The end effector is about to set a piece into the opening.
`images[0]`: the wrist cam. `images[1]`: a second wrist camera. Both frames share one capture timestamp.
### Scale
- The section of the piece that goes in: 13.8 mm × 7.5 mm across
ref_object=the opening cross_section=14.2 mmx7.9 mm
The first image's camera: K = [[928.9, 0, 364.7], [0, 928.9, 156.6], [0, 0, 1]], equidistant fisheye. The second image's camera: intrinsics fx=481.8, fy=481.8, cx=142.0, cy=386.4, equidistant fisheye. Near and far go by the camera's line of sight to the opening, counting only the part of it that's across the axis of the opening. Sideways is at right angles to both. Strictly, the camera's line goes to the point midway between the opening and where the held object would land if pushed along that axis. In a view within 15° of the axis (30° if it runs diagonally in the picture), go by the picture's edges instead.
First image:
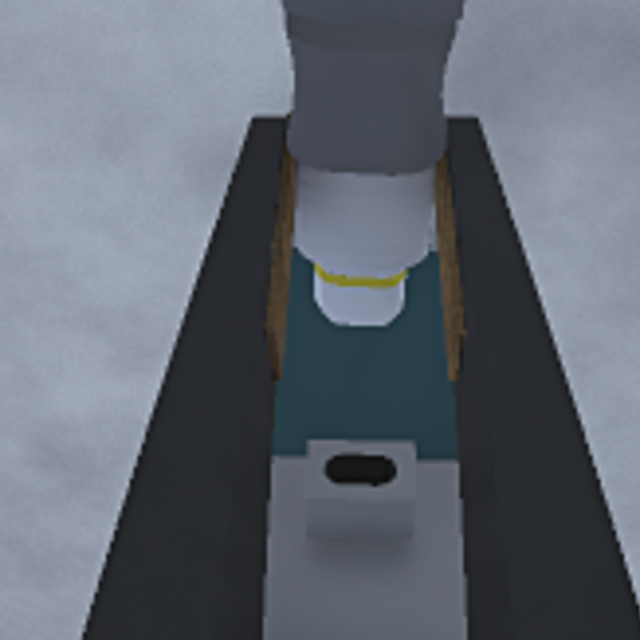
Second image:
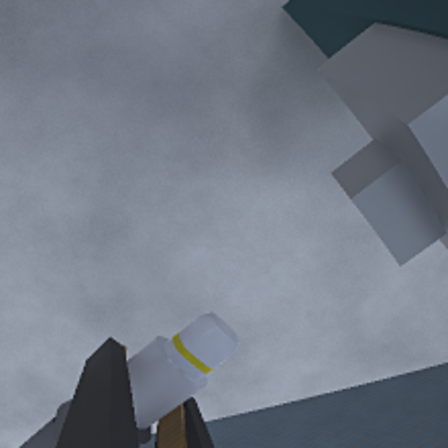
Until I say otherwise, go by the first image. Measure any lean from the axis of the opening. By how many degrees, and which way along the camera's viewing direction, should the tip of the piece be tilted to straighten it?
5° toward the camera
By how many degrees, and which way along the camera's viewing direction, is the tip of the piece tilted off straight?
5° away from the camera
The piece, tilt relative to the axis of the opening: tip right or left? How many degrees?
left, 2°
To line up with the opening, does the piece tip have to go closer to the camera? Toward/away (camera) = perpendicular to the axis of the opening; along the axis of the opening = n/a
no
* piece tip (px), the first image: (359, 311)
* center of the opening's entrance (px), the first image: (360, 469)
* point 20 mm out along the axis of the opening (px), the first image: (360, 400)
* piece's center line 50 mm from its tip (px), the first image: (370, 41)
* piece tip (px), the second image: (225, 328)
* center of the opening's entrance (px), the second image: (366, 218)
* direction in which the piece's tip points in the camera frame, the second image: [0.70, -0.54, -0.48]
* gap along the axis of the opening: 43.1 mm
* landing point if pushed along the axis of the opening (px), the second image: (368, 222)
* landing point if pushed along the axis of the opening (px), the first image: (360, 477)
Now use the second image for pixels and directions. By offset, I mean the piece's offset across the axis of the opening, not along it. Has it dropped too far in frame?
Yes
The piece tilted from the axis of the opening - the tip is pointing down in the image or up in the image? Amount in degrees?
up, 1°
